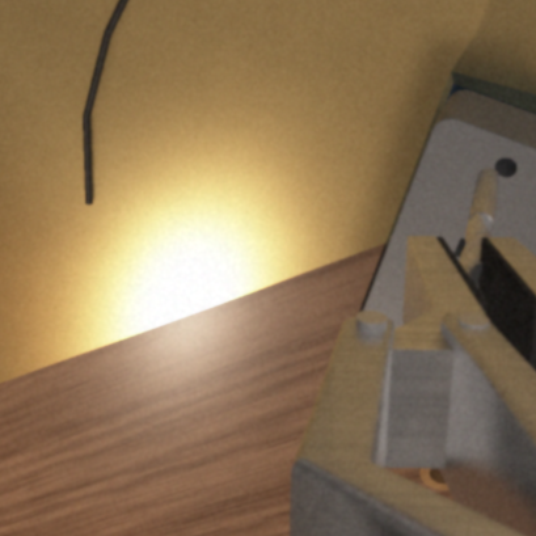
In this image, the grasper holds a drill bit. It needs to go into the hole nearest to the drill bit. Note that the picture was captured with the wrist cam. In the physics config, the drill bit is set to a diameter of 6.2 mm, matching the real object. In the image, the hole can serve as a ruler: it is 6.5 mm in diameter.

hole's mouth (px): (505, 167)
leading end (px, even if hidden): (488, 177)
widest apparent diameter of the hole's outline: 23 px
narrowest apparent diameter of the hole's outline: 20 px
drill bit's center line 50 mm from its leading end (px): (476, 251)
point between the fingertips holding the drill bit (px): (458, 279)
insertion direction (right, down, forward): [0.38, -0.38, 0.84]
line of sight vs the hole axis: 24.6°
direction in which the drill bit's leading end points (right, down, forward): [0.33, -0.29, 0.90]
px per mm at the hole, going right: 3.5
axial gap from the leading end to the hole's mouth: 11 mm
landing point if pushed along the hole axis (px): (493, 161)

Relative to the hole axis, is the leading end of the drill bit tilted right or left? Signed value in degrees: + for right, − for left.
-2.3

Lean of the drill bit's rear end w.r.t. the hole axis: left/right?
right

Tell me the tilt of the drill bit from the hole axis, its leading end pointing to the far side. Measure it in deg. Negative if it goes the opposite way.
6.1

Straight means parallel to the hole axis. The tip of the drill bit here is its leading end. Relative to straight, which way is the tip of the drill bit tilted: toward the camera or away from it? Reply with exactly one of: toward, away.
away

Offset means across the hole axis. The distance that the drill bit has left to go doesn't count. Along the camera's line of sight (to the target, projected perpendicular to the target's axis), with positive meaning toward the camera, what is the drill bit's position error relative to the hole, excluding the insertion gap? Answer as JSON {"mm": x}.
{"mm": 1}

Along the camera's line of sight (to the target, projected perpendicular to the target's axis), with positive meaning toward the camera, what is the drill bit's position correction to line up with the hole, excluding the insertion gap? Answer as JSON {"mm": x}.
{"mm": -1}
